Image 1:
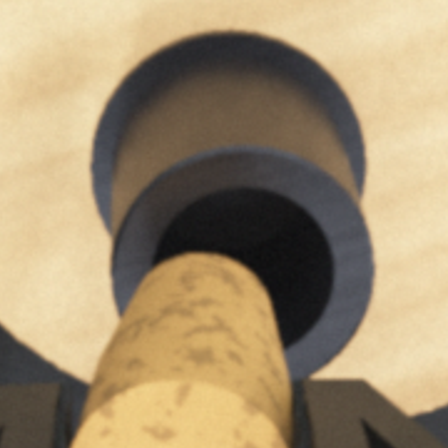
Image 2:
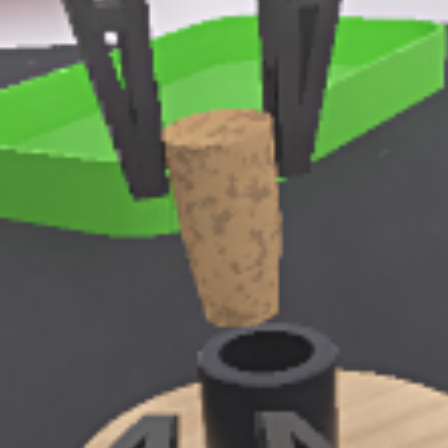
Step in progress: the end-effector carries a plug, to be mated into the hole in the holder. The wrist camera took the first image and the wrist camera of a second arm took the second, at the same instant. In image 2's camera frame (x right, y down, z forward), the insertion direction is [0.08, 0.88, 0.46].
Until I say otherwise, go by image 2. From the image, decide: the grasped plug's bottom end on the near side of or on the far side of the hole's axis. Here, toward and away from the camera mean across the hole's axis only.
near side

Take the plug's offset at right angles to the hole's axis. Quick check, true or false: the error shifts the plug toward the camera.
True

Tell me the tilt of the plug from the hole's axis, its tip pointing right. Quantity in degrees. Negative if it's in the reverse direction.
4

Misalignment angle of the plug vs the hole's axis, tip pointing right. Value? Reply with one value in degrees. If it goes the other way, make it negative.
4

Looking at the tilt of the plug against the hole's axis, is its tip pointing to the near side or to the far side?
far side

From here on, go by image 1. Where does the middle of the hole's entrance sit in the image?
(242, 274)

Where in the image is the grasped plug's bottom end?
(201, 320)

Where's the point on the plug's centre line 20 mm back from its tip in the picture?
(186, 434)

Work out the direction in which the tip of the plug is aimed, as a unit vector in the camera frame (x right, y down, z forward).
[0.07, -0.39, 0.92]

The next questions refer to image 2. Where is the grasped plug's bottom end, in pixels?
(242, 309)

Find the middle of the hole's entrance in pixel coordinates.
(266, 351)

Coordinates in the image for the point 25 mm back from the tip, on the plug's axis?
(219, 144)

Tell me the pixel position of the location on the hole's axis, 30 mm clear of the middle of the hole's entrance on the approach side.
(255, 154)

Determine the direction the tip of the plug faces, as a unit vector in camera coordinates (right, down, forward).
[0.14, 0.85, 0.51]

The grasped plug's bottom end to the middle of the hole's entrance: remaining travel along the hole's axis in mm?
8 mm

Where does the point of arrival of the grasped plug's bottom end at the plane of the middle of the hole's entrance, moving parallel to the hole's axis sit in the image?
(245, 357)

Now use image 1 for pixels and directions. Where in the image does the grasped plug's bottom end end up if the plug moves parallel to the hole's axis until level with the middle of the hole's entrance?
(198, 285)
